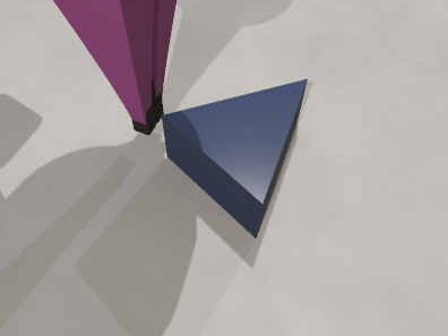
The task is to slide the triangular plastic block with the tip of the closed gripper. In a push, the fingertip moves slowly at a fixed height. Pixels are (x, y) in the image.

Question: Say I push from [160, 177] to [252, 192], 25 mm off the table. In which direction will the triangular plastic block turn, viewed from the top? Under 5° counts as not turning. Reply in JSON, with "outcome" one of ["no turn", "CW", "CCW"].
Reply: {"outcome": "CCW"}
